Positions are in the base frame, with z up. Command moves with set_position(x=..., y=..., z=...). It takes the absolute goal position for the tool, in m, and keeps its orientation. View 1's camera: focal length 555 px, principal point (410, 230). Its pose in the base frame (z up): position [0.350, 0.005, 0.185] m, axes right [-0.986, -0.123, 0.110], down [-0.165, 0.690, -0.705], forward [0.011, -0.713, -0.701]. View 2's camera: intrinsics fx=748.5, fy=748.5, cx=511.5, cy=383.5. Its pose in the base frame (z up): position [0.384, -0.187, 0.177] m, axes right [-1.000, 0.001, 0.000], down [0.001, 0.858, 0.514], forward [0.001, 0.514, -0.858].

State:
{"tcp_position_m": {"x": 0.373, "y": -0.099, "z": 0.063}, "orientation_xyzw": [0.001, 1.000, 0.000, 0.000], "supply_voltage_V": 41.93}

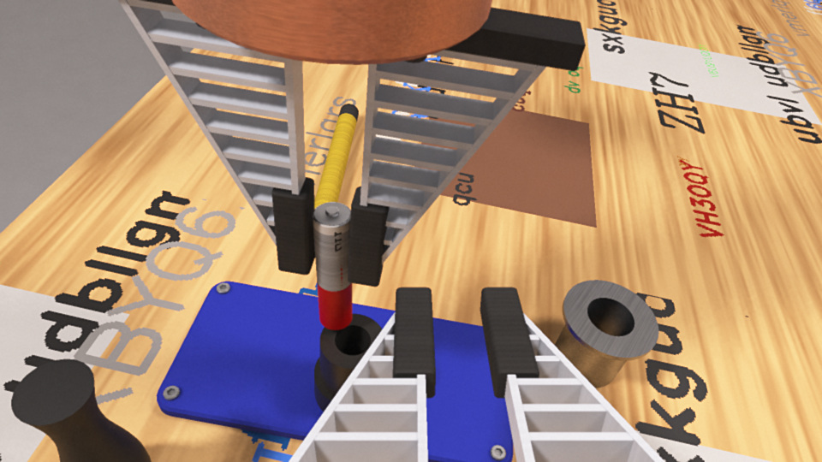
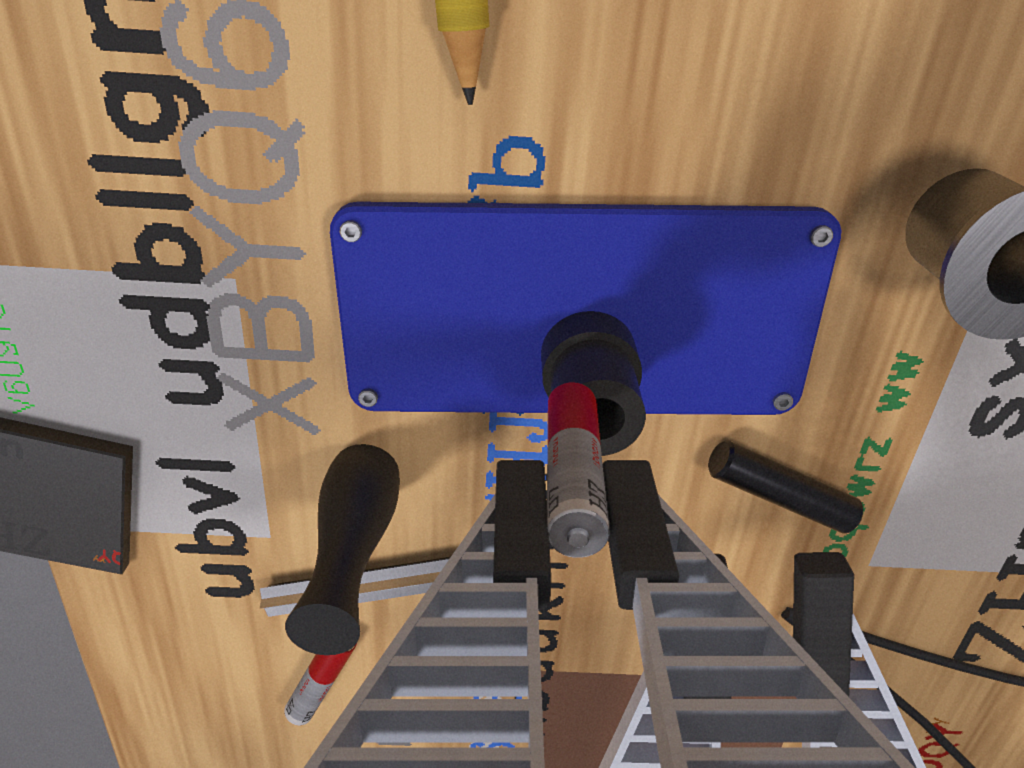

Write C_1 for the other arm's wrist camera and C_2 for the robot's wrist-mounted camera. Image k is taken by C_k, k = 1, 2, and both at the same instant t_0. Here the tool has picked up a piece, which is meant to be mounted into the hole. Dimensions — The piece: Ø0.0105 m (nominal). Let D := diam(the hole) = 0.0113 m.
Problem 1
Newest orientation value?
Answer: [0.001, 1.000, 0.000, 0.000]

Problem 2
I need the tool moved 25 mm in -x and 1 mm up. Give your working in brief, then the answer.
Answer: Now at {"x": 0.373, "y": -0.099, "z": 0.063}
Move by {"x": -0.025, "y": 0.000, "z": 0.001}
x: 0.373 - 0.025 = 0.348
y: -0.099 + 0.000 = -0.099
z: 0.063 + 0.001 = 0.064
Answer: set_position(x=0.348, y=-0.099, z=0.064)

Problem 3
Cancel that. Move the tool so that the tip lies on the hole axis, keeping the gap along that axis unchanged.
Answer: set_position(x=0.366, y=-0.093, z=0.063)
